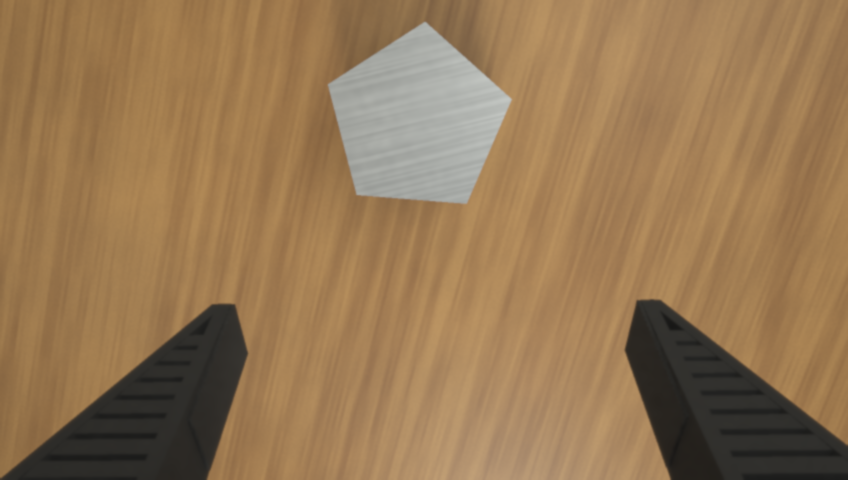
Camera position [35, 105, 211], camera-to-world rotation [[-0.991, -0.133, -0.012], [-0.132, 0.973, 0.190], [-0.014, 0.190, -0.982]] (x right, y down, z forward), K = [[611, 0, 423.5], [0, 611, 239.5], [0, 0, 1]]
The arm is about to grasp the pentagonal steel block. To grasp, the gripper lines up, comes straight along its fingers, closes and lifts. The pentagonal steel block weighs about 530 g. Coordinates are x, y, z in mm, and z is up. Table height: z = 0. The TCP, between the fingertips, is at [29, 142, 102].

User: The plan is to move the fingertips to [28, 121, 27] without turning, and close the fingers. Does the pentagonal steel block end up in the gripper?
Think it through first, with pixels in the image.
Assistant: Open fingertips: [327, 179] and [570, 176]
Their height above the table: 27 mm
Way in: clear.
The fingers overlap it by 16 mm from their tips.
Width at the pads: 35 mm
Once gripped, the pads press on it about 20° from head-on.
Weight: about 530 g
Center of mass: [419, 122]
The pads can hold that.
Answer: Yes

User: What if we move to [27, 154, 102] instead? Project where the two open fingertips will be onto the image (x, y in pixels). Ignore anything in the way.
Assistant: [248, 387] and [628, 384]

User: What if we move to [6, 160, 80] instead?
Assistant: [367, 383] and [686, 380]
